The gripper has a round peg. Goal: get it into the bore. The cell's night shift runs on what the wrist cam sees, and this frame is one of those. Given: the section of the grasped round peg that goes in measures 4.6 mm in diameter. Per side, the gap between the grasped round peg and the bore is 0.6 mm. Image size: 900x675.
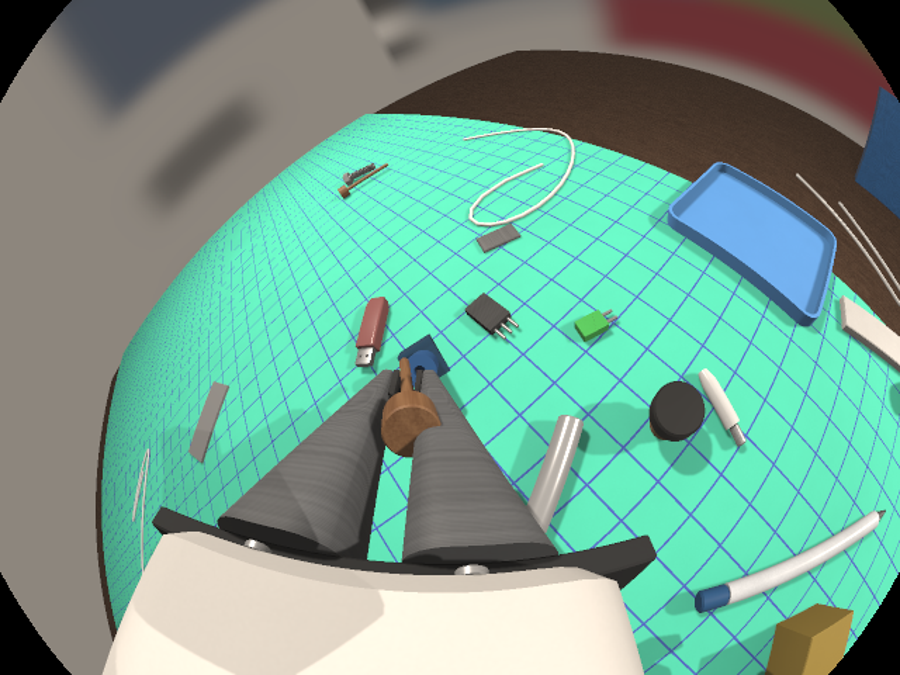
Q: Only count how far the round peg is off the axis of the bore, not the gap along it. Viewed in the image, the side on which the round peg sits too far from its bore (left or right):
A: Left

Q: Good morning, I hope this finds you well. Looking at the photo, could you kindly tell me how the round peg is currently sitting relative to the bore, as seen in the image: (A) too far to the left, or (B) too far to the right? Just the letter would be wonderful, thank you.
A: A

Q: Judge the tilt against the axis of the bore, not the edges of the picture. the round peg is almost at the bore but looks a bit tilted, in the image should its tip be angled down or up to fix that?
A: its tip should be angled down.

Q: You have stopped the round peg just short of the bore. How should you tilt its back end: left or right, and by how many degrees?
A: Left, 9°

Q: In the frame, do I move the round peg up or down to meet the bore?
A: down

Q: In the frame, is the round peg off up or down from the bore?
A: up

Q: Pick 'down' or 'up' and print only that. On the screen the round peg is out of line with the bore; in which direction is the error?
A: up
